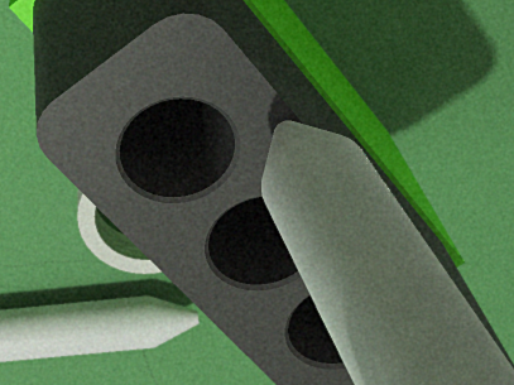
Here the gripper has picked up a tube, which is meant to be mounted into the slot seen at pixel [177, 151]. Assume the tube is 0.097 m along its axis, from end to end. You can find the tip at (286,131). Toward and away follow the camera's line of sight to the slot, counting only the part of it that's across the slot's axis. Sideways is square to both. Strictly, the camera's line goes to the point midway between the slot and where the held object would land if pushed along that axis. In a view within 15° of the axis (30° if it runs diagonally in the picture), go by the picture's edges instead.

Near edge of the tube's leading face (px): (283,121)
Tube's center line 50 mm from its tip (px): (421,360)
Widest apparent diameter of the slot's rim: 116 px
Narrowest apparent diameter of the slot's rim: 97 px
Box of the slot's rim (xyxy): [120, 101, 235, 199]
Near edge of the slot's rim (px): (159,104)
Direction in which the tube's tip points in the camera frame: [-0.07, -0.51, 0.86]

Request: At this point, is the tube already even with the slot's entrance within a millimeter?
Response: Yes
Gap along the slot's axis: 0.3 mm
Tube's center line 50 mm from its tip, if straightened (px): (388,363)
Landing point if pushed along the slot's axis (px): (285,130)
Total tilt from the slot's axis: 4 degrees
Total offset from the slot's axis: 16.3 mm
